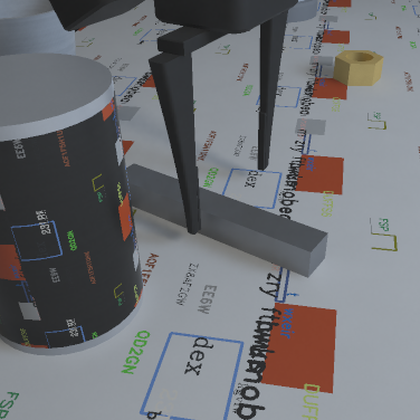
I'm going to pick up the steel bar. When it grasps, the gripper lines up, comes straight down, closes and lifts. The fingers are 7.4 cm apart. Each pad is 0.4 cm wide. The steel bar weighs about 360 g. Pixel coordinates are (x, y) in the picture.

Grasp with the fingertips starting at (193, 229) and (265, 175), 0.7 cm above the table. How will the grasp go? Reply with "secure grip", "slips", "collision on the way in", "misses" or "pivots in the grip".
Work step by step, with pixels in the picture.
Way in: clear.
The fingers overlap it by 1.0 cm from their tips.
Width at the pads: 1.9 cm
Once gripped, the pads press on it head-on.
Weight: about 360 g
Center of mass: (212, 214), 0.1 cm horizontally from the middle of where it's gripped
The pads can hold that.
Answer: secure grip
